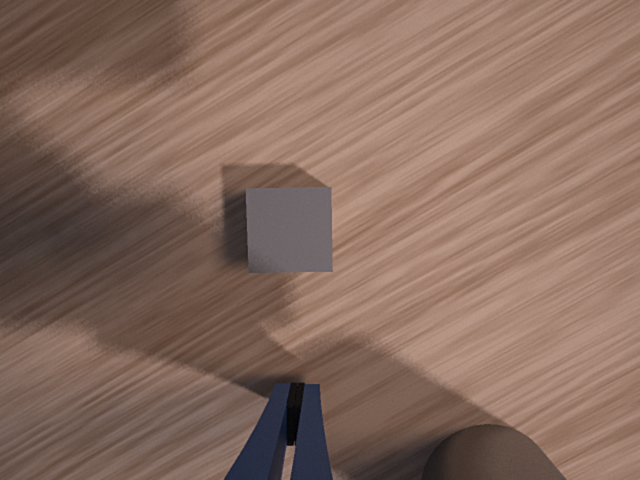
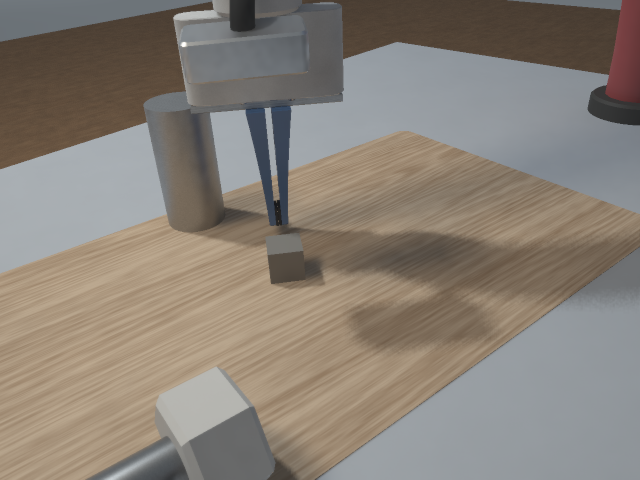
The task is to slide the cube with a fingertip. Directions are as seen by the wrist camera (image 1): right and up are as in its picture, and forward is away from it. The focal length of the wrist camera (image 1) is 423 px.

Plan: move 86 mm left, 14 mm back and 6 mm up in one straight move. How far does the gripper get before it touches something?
All the way

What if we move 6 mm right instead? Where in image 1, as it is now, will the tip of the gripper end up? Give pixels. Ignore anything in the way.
(316, 400)

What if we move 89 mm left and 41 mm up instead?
(40, 280)

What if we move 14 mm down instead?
(297, 440)

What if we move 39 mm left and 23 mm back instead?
(158, 429)

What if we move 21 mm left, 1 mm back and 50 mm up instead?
(237, 255)
